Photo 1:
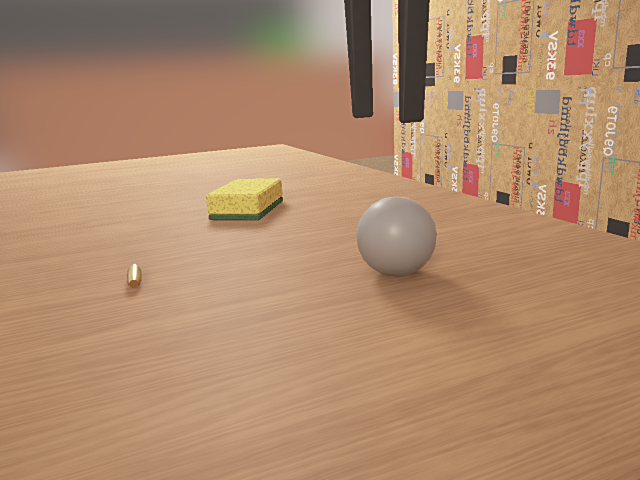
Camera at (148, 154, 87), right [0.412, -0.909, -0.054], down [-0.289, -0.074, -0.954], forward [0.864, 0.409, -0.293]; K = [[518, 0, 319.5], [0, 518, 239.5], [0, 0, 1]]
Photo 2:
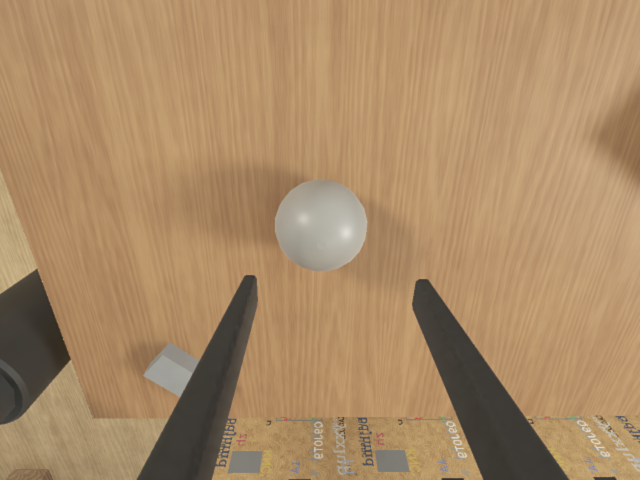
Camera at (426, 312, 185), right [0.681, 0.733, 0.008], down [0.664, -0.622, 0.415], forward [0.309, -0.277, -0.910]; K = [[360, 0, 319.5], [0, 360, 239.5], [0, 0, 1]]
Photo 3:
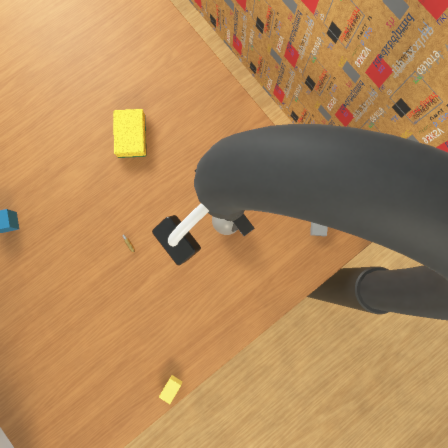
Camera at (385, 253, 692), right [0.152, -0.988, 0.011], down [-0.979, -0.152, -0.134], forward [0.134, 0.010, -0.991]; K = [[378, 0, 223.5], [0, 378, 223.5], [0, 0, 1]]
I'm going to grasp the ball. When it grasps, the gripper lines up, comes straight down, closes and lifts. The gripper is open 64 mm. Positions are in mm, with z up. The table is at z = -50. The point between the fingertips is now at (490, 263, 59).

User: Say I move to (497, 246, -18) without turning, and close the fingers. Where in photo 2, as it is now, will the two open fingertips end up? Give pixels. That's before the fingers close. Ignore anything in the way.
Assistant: (265, 245) and (368, 247)

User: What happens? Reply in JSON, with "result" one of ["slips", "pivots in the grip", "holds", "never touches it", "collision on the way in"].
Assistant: {"result": "holds"}
